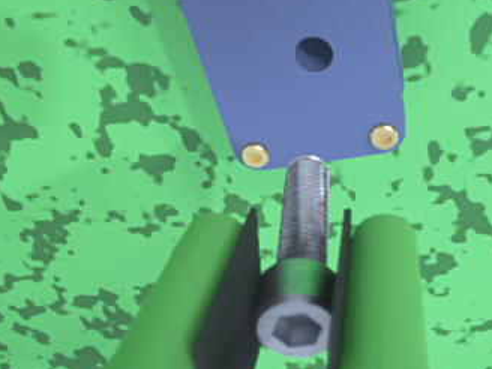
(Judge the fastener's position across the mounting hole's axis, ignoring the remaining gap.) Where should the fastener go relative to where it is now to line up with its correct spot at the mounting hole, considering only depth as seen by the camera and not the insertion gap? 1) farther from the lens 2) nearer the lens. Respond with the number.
2
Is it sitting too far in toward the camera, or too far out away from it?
Too far out away from it
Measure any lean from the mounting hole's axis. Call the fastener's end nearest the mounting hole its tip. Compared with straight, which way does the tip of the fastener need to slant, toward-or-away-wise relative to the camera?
Toward the camera
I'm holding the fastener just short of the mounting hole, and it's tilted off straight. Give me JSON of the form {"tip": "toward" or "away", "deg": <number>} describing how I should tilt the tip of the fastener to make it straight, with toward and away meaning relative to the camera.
{"tip": "toward", "deg": 2}
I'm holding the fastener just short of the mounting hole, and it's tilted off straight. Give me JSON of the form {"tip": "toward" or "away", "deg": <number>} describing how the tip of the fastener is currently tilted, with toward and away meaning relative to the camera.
{"tip": "away", "deg": 2}
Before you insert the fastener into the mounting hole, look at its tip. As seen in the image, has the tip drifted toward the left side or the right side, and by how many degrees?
The left side, 2 degrees
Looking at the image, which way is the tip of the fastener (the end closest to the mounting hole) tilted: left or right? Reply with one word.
left
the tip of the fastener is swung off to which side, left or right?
left
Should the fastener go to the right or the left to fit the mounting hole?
It should go to the left.
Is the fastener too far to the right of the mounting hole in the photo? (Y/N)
Y
